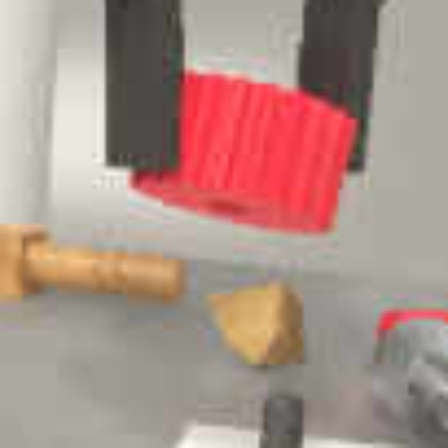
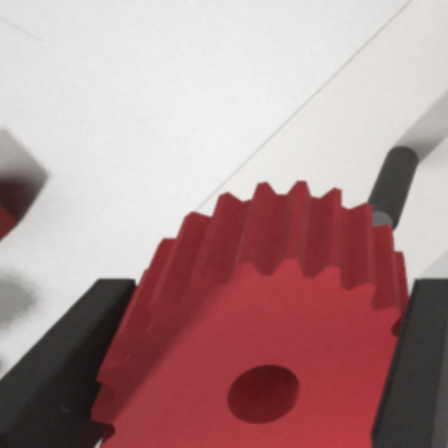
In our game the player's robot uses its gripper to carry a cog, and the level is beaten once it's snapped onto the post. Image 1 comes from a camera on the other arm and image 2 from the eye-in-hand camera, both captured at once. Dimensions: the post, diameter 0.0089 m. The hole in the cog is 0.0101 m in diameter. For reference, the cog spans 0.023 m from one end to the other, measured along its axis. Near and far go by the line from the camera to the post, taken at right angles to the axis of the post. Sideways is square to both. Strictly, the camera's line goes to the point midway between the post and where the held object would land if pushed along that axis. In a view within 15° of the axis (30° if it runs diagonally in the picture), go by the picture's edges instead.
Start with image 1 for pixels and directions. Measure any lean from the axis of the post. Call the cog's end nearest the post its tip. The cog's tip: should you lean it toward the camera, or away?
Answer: away

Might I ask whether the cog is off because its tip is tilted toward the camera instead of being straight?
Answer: Yes

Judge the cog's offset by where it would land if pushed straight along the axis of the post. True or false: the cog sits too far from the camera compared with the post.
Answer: True

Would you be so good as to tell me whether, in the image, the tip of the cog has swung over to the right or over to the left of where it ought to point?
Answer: It has swung 8.5° over to the left.

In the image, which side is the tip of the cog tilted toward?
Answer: Left

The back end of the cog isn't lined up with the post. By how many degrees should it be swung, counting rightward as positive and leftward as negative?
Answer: -8.5°

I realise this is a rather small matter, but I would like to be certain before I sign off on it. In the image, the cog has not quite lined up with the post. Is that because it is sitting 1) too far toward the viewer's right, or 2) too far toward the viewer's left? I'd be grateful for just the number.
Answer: 2

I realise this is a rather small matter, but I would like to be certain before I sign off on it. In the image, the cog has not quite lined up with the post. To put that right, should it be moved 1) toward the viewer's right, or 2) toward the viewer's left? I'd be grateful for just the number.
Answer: 1

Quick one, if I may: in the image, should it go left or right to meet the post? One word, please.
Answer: right
